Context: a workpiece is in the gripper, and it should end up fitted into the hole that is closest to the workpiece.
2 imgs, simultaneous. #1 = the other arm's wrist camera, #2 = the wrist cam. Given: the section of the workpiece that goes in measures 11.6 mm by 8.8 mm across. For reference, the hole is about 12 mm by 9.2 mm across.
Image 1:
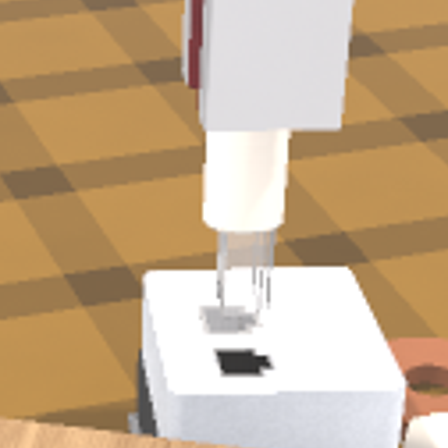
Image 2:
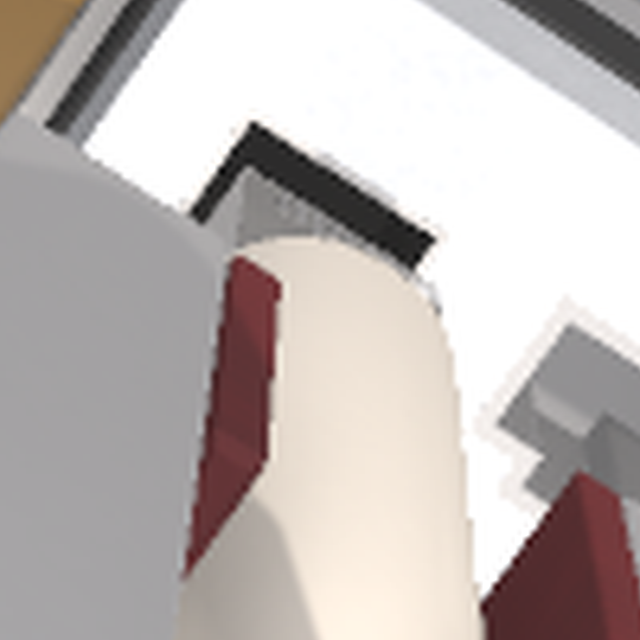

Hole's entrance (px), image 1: (238, 362)
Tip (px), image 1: (237, 305)
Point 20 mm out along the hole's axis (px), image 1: (244, 254)
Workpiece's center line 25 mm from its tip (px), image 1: (246, 163)
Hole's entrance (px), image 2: (309, 230)
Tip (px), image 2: (306, 277)
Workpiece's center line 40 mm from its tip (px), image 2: (288, 619)
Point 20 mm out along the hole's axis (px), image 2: (302, 357)
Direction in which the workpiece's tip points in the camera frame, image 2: [-0.07, -0.22, 0.97]
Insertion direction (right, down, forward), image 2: [-0.07, -0.22, 0.97]
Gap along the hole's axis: 11.0 mm
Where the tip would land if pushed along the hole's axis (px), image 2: (310, 213)
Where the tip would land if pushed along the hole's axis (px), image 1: (234, 363)

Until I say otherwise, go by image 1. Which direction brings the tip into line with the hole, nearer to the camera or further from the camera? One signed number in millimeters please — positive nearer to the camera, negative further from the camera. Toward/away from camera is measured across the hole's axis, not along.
-0.6

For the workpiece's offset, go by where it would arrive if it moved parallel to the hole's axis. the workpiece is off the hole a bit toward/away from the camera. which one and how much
toward, 0.6 mm

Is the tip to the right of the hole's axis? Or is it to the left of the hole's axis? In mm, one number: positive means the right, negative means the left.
-0.8

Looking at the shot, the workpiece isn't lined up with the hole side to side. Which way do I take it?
Right

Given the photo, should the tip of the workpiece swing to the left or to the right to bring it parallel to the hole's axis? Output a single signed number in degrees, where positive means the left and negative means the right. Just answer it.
0
